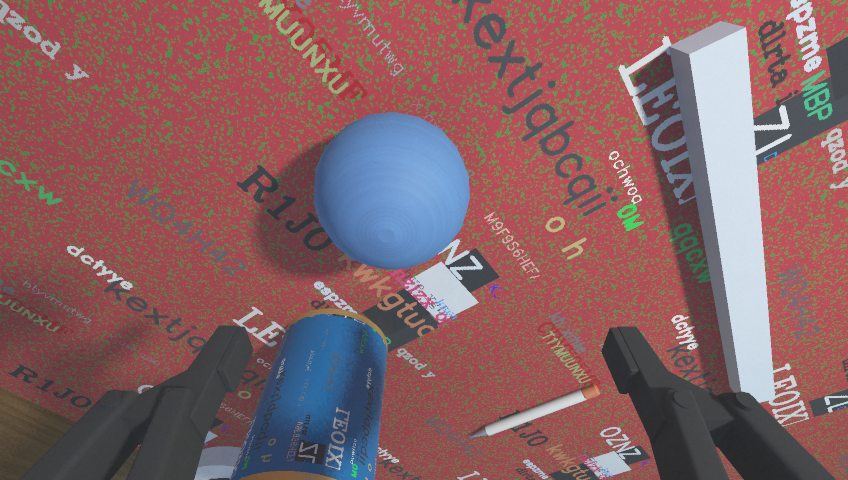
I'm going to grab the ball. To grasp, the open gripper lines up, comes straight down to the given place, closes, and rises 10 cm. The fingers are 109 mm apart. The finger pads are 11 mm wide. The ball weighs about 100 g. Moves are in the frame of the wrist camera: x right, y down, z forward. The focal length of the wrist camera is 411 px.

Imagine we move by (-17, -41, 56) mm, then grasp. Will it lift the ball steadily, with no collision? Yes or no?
Yes
